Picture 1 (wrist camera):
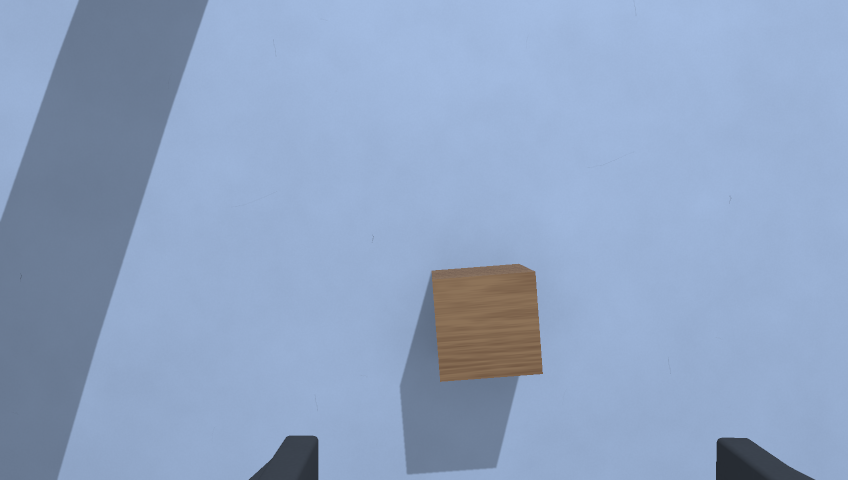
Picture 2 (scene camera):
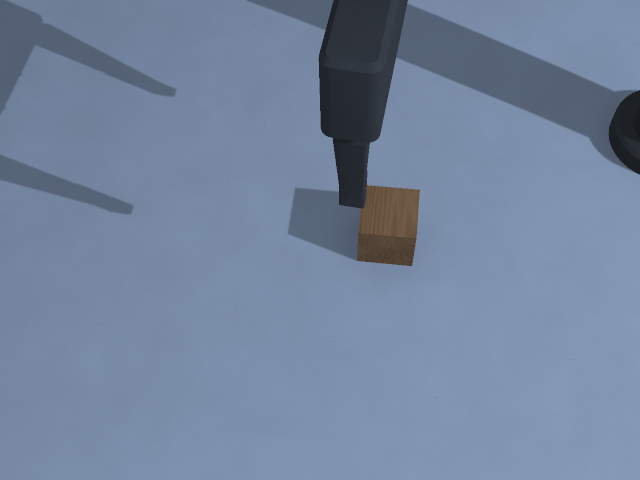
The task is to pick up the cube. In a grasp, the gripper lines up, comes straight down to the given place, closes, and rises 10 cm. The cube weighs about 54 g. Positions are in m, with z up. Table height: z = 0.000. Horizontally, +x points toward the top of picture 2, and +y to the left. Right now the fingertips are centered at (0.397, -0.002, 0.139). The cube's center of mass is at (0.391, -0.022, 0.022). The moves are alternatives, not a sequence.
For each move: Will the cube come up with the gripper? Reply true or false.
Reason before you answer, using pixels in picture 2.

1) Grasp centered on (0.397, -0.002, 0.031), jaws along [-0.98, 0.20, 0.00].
Open fingertips: (351, 272) and (374, 160)
Their height above the table: 0.031 m
Way in: clear.
The fingers overlap it by 0.014 m from their tips.
Width at the pads: 0.044 m
Once gripped, the pads press on it head-on.
Weight: about 54 g
Center of mass: (388, 225), 0.020 m horizontally from the middle of where it's gripped
The pads can hold that.
Answer: true

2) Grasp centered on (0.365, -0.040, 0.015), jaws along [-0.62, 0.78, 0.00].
Open fingertips: (360, 297) and (461, 222)
Their height above the table: 0.015 m
Way in: clear.
The fingers overlap it by 0.030 m from their tips.
They meet a corner or a slope.
That's too steep for friction to hold.
Answer: false

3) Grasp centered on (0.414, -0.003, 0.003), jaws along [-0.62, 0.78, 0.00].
Open fingertips: (313, 250) and (410, 181)
Their height above the table: 0.003 m
Way in: clear.
The fingers overlap it by 0.042 m from their tips.
They meet a corner or a slope.
That's too steep for friction to hold.
Answer: false

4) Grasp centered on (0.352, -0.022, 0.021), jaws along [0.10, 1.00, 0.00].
Open fingertips: (321, 264) and (458, 275)
Their height above the table: 0.021 m
Way in: clear.
Between the pads: nothing. They close 0.009 m to the side of it.
Answer: false

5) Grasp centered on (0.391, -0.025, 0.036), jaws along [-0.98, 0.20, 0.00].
Open fingertips: (381, 276) and (402, 162)
Their height above the table: 0.036 m
Way in: clear.
The fingers overlap it by 0.008 m from their tips.
Width at the pads: 0.045 m
Once gripped, the pads press on it about 5° from head-on.
Weight: about 54 g
Center of mass: (388, 225), 0.002 m horizontally from the middle of where it's gripped
The pads can hold that.
Answer: true

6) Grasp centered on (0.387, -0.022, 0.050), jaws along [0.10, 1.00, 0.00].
Open fingertips: (320, 206) and (459, 216)
Their height above the table: 0.050 m
Way in: clear.
Between the pads: nothing. They close 0.005 m short of it.
Answer: false
